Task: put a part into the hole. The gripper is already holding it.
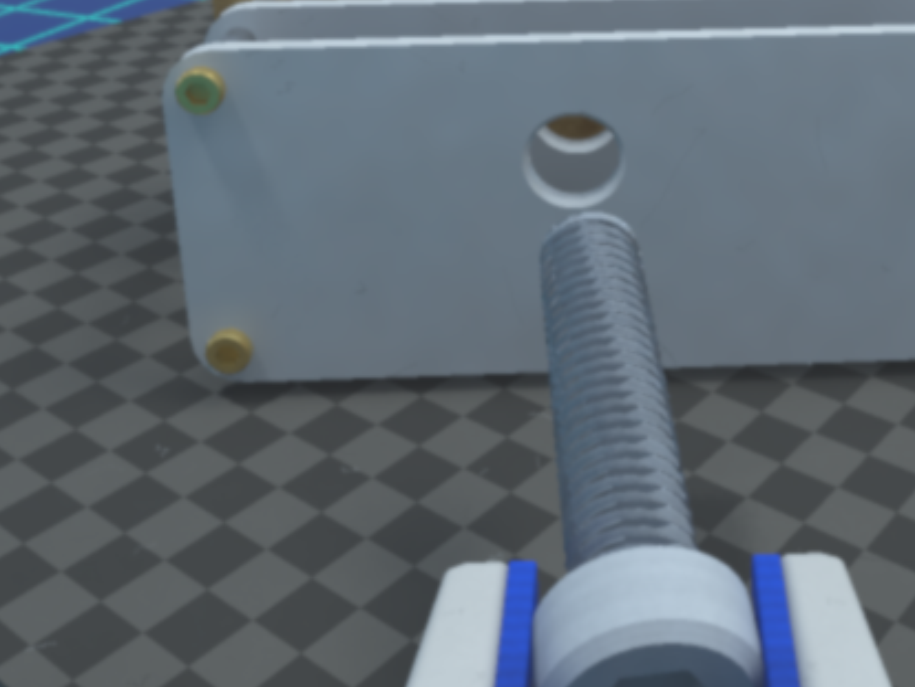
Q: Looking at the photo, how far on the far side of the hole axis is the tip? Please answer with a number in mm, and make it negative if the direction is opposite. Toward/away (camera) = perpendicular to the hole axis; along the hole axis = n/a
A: -1

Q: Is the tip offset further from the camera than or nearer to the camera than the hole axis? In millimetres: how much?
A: nearer, 1 mm

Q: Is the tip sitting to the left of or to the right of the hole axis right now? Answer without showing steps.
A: right

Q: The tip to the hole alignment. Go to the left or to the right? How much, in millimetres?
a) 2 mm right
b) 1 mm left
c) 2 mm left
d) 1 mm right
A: c

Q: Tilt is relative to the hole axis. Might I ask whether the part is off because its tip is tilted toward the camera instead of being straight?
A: Yes

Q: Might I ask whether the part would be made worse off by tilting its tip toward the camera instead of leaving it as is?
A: Yes

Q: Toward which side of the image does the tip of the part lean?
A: Left

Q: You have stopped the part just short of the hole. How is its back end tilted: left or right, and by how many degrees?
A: Right, 6°

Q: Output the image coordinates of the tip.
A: [588, 251]

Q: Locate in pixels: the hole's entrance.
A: [574, 160]

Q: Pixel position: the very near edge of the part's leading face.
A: [591, 211]

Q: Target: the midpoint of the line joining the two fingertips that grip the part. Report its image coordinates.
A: [644, 576]

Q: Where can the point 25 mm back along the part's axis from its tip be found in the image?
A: [610, 405]

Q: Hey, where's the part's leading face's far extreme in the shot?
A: [586, 290]

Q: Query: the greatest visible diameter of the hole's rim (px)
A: 91 px

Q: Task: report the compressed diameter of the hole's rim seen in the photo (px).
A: 84 px

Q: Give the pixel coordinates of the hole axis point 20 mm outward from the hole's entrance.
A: [570, 225]

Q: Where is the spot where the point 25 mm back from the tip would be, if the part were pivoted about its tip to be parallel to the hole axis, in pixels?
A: [586, 369]

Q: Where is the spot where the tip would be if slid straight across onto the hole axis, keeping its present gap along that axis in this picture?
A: [568, 262]

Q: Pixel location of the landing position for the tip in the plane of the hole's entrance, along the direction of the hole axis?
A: [591, 151]
